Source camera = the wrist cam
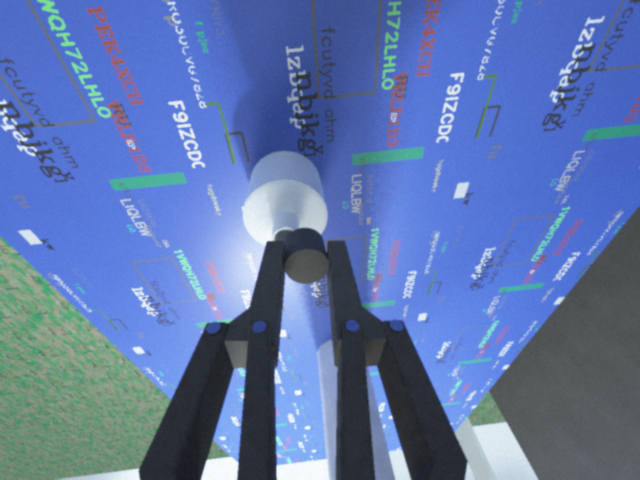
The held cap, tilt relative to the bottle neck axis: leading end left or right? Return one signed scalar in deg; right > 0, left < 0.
-1
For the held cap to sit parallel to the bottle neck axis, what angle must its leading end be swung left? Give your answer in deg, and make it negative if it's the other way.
-1
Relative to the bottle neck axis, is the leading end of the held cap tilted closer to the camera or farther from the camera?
Farther
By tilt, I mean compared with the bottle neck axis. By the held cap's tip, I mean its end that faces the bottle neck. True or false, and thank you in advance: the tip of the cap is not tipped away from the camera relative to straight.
False
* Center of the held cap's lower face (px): [304, 244]
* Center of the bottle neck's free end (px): [286, 238]
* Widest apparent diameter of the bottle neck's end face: 29 px
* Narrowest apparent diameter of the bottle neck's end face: 23 px
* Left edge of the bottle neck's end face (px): [271, 239]
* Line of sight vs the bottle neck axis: 38°
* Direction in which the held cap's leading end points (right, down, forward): [-0.10, -0.56, 0.82]
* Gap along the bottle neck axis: 7.8 mm
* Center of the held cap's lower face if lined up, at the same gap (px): [286, 247]
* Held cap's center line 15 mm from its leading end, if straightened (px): [305, 263]
